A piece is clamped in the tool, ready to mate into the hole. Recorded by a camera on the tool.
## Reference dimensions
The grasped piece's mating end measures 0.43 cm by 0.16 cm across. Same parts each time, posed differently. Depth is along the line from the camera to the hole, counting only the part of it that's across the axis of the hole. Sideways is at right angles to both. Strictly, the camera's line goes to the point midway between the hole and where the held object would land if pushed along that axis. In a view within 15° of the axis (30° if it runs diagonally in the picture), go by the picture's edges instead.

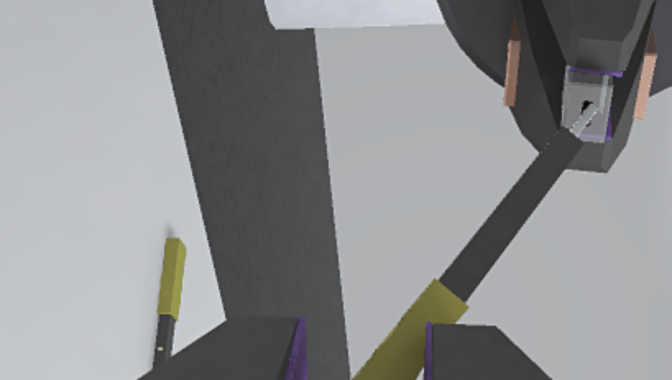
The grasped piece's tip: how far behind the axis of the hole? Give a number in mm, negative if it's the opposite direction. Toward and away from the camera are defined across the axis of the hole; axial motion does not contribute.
-2.2
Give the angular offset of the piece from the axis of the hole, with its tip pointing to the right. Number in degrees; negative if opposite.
21
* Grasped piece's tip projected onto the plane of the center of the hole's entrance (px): [588, 101]
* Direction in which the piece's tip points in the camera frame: [0.46, -0.62, 0.64]

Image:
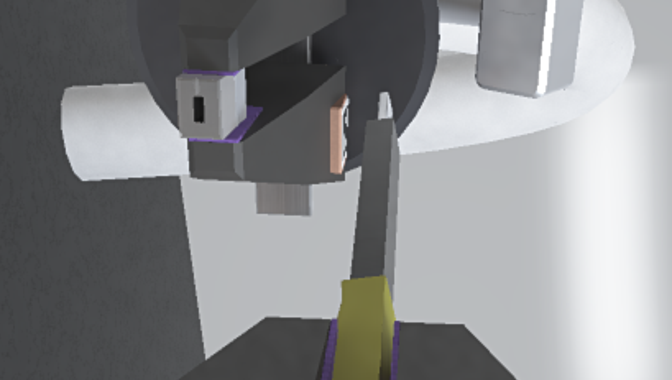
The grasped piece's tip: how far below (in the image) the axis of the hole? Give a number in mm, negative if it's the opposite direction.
-1.1
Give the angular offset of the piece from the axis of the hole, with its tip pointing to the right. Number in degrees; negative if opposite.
0
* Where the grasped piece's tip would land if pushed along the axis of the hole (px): [386, 102]
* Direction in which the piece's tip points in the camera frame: [-0.01, -0.67, 0.74]

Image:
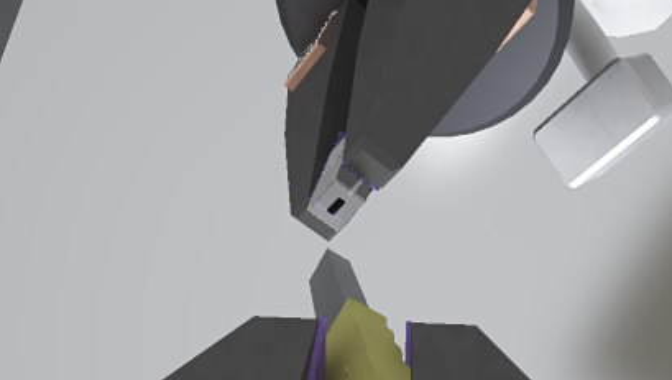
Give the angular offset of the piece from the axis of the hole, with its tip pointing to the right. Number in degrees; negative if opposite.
-7
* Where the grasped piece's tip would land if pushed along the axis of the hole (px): [343, 207]
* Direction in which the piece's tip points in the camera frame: [-0.18, -0.27, 0.94]
